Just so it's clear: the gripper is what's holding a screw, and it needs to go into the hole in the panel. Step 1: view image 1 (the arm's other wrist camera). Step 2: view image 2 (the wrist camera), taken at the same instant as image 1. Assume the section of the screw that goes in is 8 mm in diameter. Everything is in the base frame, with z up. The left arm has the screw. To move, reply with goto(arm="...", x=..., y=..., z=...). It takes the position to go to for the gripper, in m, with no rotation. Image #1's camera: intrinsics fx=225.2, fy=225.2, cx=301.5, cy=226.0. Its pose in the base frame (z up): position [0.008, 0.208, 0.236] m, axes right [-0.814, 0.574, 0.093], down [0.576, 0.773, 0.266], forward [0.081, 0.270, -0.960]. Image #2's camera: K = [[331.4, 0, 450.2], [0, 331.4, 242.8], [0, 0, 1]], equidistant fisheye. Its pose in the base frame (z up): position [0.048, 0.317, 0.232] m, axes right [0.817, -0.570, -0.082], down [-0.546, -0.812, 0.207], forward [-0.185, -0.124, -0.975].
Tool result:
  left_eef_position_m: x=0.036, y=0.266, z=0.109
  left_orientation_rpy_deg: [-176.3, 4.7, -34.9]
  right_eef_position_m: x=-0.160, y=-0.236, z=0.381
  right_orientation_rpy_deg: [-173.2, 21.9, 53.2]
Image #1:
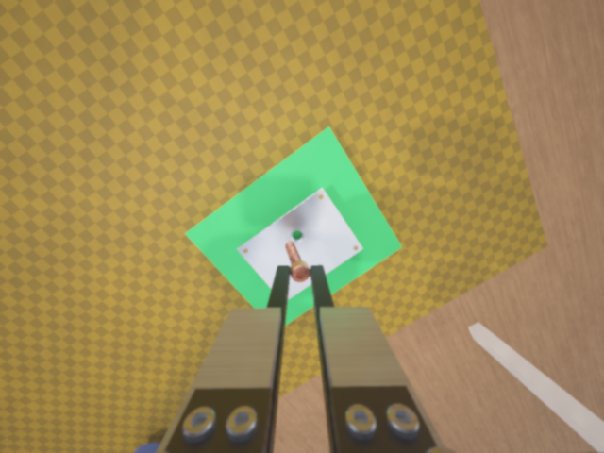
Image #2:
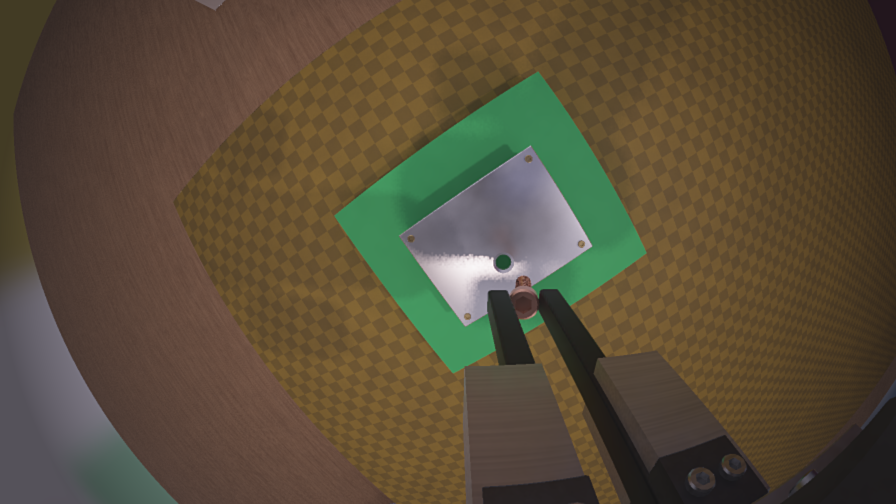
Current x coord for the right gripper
-0.160 m
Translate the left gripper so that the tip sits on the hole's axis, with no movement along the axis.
goto(arm="left", x=0.031, y=0.272, z=0.109)
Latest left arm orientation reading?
[-176.3, 4.7, -34.9]
